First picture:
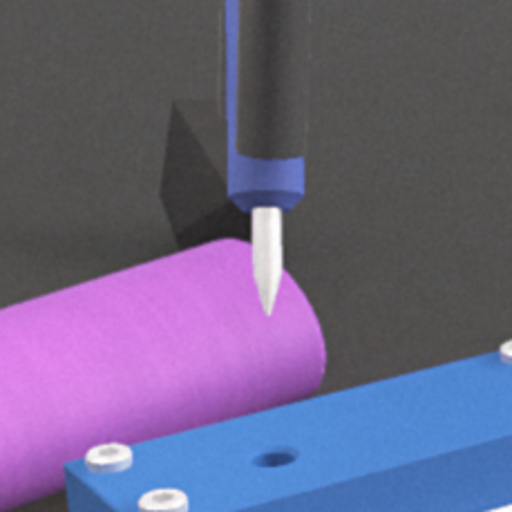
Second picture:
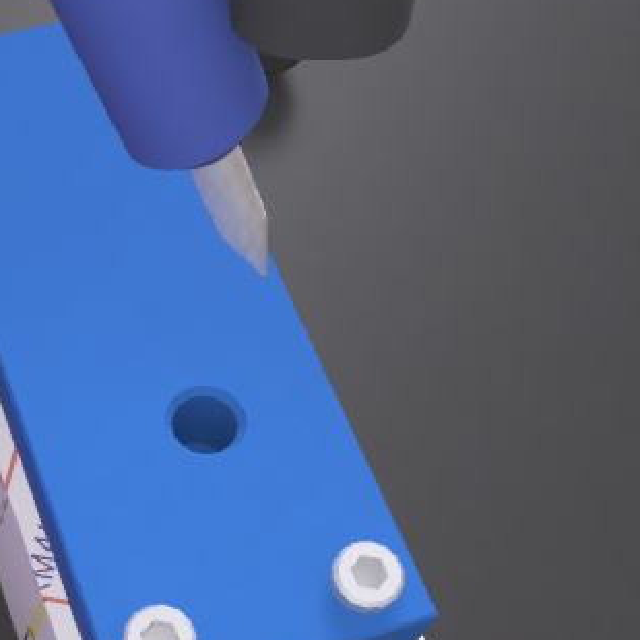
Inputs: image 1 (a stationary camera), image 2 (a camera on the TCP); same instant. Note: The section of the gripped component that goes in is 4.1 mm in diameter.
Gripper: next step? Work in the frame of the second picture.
Tilt the gripped component's back end 26° to the right, pivoting on its tip. Shift the gripped component 2.3 mm to the left and 1.7 mm nearer to the camera. Then slide it straight in.
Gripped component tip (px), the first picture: (268, 315)
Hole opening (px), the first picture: (272, 456)
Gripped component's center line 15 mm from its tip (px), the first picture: (266, 212)
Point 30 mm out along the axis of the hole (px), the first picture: (253, 265)
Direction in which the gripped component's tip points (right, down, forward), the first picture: [0.02, 1.00, -0.09]
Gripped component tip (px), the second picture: (264, 273)
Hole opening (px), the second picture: (205, 421)
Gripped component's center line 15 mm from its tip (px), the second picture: (205, 137)
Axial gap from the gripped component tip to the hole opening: 23.0 mm
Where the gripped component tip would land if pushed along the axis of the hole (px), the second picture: (230, 411)
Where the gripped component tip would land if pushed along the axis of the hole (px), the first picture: (282, 461)
